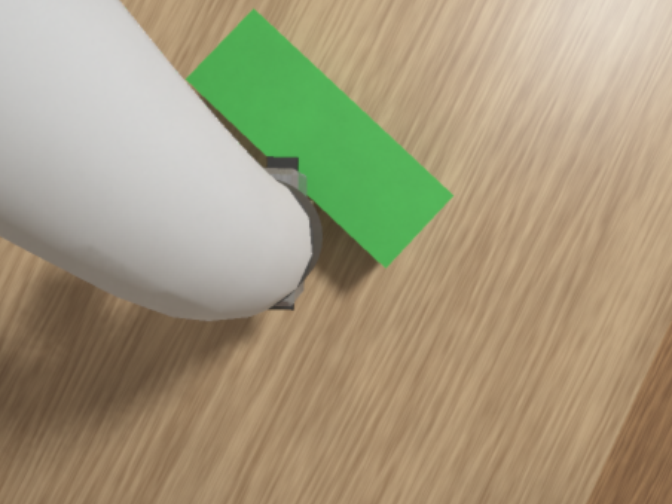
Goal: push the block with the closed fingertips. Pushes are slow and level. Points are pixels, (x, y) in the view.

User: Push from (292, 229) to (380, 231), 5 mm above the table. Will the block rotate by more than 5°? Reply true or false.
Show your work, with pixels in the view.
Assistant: In the view, it goes mostly right.
The center of mass is at (322, 141). Projected to the push's height, it's at (324, 145).
The push's line passes below the center of mass.
Pushing right, below the center of mass, turns it counterclockwise.
Answer: true
